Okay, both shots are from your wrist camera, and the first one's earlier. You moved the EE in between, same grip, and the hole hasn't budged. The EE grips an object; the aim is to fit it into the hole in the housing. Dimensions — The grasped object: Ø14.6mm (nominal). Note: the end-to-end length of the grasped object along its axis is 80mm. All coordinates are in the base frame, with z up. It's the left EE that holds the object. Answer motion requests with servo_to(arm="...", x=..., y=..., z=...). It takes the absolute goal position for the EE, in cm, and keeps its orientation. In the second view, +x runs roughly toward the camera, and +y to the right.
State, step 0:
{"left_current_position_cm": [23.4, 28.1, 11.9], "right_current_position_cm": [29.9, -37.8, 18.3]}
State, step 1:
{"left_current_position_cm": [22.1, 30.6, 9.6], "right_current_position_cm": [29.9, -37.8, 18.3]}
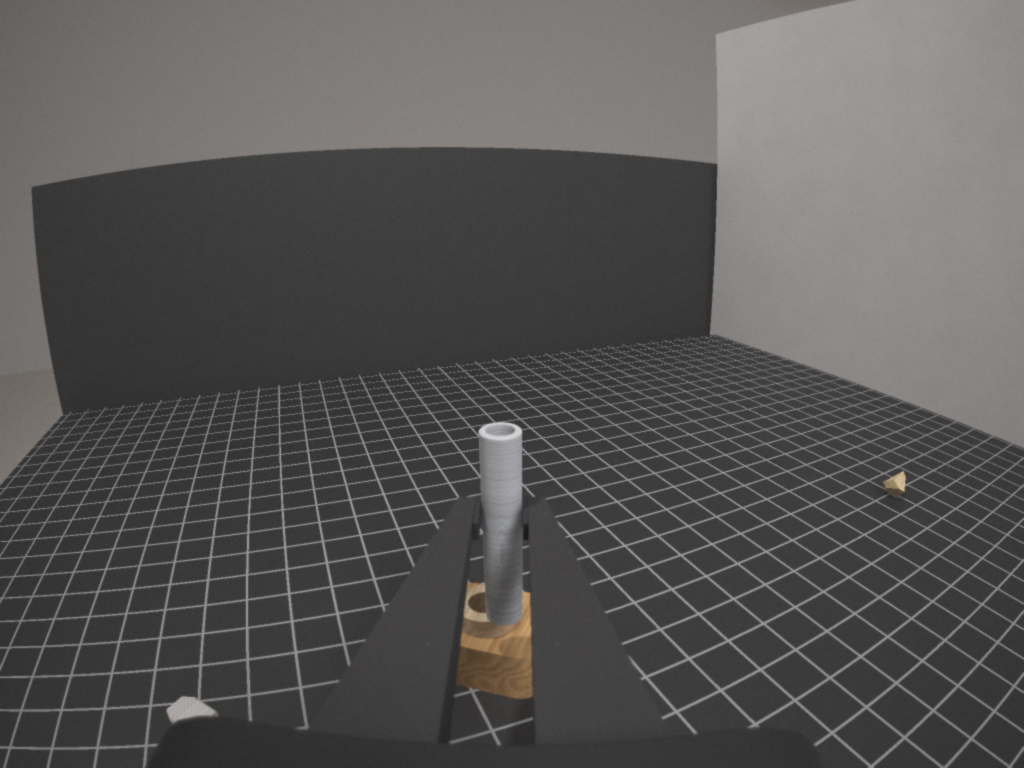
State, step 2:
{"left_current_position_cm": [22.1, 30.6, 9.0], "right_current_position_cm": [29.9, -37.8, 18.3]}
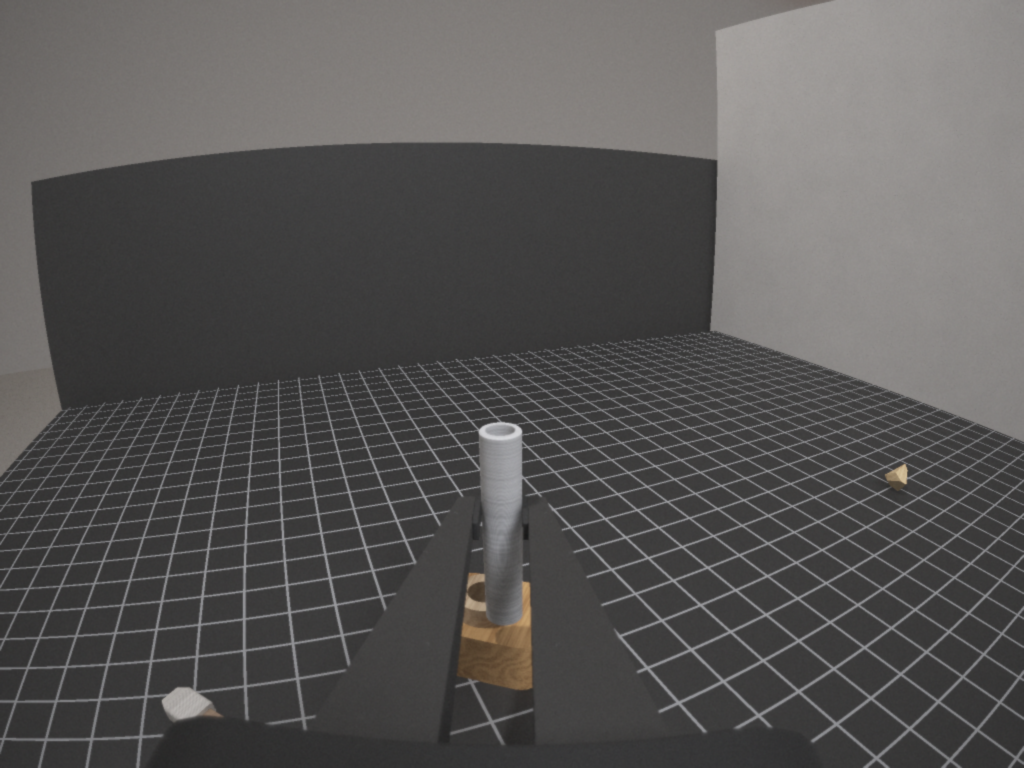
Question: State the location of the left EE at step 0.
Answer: [23.4, 28.1, 11.9]
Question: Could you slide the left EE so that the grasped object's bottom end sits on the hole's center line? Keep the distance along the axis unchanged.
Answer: servo_to(arm="left", x=20.2, y=29.8, z=9.0)
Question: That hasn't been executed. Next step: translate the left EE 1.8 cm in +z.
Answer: servo_to(arm="left", x=22.1, y=30.6, z=10.8)
